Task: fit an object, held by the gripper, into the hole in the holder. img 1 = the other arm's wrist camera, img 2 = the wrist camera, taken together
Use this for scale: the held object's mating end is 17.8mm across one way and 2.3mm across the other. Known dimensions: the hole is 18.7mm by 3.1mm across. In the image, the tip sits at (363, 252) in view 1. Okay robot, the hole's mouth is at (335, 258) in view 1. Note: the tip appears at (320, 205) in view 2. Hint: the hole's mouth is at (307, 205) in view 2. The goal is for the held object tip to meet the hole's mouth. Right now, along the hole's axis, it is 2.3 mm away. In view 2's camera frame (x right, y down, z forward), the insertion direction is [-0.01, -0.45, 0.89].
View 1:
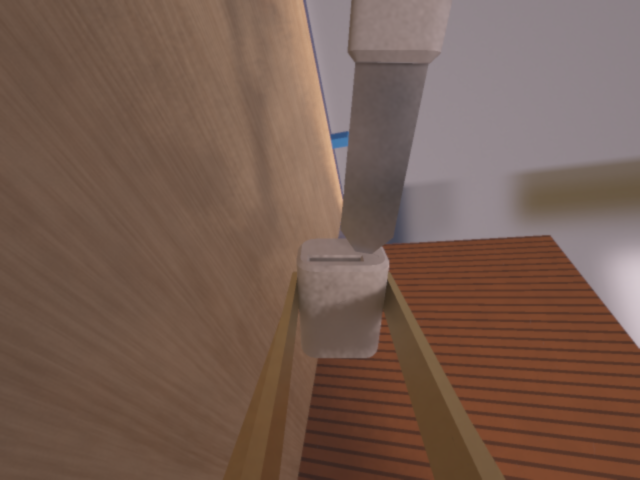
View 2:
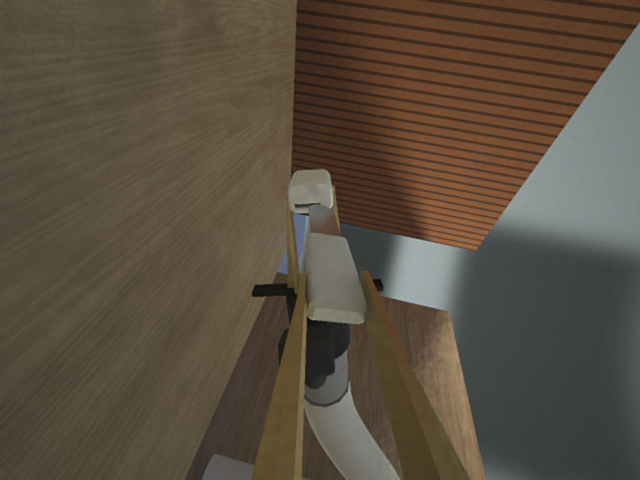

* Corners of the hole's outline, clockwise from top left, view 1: (309, 256), (360, 255), (361, 260), (309, 260)
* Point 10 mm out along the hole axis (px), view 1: (335, 233)
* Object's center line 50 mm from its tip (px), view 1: (387, 89)
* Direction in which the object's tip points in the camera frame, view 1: [-0.04, 0.88, 0.48]
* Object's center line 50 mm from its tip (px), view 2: (325, 236)
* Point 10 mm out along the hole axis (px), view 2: (306, 210)
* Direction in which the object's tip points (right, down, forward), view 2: [-0.06, -0.47, 0.88]
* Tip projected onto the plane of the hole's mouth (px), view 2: (320, 204)
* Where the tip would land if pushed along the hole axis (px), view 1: (363, 257)
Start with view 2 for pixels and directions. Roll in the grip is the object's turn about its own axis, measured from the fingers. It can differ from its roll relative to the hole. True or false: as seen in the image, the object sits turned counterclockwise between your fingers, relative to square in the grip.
False
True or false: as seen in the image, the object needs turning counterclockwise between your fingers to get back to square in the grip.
True
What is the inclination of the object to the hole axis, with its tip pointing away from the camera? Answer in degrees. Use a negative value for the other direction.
-1
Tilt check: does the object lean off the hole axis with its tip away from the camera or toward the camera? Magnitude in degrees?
Toward, 1°
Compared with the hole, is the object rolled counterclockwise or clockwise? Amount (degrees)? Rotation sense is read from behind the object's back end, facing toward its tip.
Clockwise, 14°
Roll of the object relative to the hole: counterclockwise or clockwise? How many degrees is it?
Clockwise, 14°
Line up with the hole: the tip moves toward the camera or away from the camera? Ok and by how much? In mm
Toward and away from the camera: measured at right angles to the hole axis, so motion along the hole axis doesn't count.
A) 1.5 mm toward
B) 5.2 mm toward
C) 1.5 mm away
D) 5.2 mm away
C
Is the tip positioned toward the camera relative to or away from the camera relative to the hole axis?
Toward
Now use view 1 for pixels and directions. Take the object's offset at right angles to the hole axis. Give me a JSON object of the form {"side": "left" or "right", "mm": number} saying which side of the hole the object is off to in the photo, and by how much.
{"side": "right", "mm": 9.9}
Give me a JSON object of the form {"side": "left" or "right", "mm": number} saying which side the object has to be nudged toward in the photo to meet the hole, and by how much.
{"side": "left", "mm": 9.9}
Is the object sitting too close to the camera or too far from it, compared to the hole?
Too far
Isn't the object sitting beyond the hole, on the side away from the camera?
Yes
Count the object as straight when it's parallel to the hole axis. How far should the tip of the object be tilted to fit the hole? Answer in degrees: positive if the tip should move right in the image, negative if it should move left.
+3°
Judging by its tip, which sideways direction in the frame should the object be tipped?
Right
